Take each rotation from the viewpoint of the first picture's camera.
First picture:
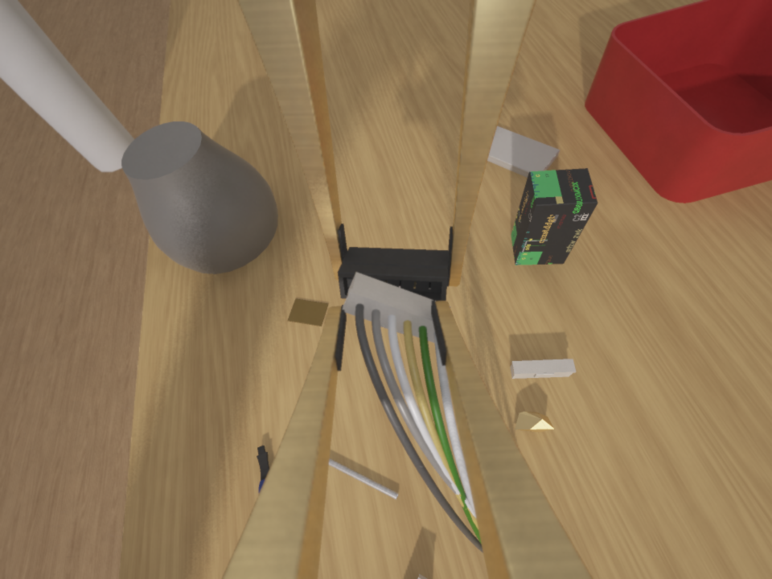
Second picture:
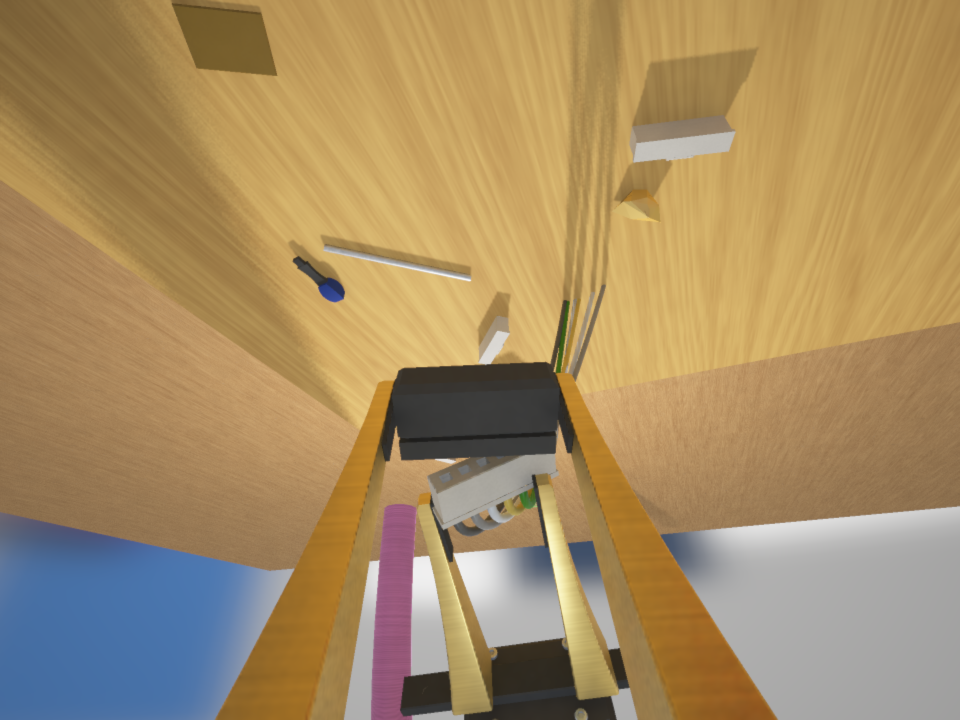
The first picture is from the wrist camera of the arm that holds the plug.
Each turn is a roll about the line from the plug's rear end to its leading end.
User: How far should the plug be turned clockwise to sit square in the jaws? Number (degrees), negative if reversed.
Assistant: -25
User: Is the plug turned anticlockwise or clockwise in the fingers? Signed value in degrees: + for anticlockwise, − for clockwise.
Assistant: -25
